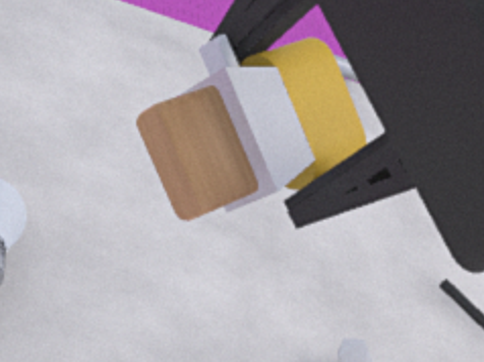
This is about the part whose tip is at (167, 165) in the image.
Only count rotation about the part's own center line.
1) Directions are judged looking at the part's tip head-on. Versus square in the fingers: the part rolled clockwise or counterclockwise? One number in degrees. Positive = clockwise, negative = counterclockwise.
8
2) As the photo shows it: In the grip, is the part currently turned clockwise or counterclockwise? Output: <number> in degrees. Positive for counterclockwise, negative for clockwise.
-8
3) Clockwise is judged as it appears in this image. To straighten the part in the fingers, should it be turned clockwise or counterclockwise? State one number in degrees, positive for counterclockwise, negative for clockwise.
8
